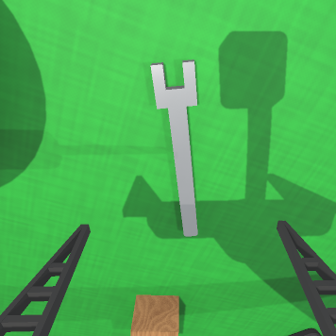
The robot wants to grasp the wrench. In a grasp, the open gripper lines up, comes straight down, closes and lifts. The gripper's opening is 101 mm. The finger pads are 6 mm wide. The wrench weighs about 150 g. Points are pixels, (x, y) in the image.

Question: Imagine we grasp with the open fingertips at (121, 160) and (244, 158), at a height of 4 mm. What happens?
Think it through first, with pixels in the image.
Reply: Way in: clear.
The fingers overlap it by 4 mm from their tips.
Width at the pads: 13 mm
Once gripped, the pads press on it head-on.
Weight: about 150 g
Center of mass: (182, 154), 4 mm horizontally from the middle of where it's gripped
The pads can hold that.
Answer: It's held firmly, and lifts cleanly.
